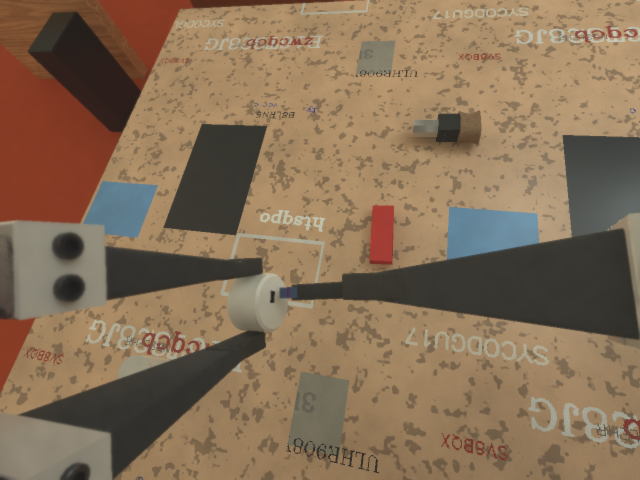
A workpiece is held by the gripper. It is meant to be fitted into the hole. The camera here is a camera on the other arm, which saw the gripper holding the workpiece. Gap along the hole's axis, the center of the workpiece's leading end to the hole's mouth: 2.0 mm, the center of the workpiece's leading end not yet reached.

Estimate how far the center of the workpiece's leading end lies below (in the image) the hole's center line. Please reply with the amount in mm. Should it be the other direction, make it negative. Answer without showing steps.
-1.6
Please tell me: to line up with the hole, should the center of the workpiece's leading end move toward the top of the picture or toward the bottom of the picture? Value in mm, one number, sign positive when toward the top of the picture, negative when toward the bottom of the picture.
-1.6
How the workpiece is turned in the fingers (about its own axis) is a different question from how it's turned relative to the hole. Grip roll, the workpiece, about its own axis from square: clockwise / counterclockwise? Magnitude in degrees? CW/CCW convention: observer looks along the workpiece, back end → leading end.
Can't tell exactly from this view: probably between 18 degrees clockwise and 21 degrees counterclockwise. I'd look again from closer, or from another side.
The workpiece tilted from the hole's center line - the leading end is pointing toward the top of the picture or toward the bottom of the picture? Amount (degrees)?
down, 2 degrees
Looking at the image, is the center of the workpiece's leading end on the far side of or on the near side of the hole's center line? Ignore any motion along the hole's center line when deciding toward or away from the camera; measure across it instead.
far side
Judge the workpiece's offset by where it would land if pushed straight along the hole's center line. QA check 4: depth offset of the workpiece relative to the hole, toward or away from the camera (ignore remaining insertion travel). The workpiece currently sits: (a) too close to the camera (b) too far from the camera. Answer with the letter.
b
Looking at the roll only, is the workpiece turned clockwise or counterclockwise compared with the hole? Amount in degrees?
Can't tell exactly from this view: probably between 8 degrees clockwise and 31 degrees counterclockwise. A closer look or another angle would help.
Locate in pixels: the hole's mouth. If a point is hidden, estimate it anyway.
[272, 296]
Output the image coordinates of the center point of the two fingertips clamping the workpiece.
[350, 287]
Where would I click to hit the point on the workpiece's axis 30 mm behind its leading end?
[341, 290]
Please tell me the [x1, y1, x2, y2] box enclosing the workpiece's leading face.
[279, 287, 282, 298]
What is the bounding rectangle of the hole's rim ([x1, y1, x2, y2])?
[270, 290, 274, 302]
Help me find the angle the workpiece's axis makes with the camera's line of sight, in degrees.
57 degrees
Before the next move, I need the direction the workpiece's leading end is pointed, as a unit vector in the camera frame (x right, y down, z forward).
[-0.89, 0.11, 0.43]
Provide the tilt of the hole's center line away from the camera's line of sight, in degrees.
56 degrees
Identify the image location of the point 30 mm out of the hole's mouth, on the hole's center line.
[333, 296]
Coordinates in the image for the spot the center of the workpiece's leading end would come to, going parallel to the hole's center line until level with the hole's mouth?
[277, 293]
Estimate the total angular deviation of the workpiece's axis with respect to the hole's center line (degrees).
2 degrees
